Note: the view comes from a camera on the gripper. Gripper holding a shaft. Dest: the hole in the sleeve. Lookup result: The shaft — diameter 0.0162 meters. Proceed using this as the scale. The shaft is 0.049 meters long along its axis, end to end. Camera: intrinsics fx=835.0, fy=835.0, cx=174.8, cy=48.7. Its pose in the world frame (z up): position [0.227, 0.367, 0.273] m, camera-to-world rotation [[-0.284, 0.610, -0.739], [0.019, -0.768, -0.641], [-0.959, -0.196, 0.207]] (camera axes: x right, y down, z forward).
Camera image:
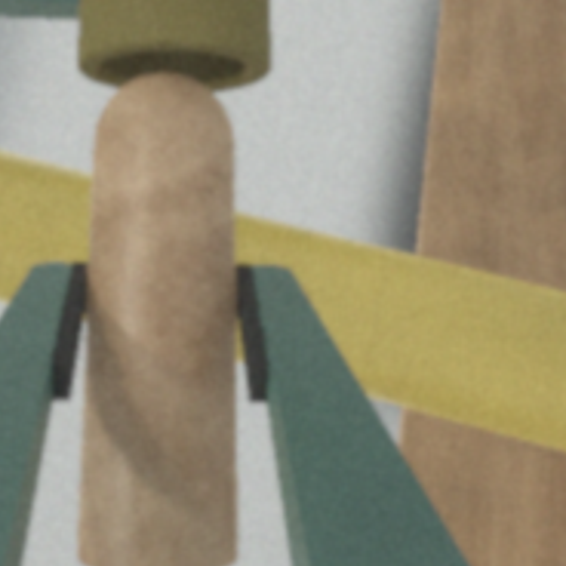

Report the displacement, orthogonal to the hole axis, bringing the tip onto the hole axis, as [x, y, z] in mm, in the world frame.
[-1.0, -1.1, -0.8]

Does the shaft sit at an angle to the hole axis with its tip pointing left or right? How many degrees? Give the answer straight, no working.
0°

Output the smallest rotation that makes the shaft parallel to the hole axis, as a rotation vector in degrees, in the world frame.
[0, 0, 0]

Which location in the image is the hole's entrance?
x=174, y=72

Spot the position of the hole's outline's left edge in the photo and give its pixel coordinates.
x=102, y=71

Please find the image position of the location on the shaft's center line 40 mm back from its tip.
x=159, y=449

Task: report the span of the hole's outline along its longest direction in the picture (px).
143 px

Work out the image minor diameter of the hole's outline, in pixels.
37 px

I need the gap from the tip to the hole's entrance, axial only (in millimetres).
1 mm

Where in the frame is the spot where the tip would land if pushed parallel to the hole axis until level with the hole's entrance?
x=165, y=69

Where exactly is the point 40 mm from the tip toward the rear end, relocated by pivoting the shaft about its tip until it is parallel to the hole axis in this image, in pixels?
x=159, y=449
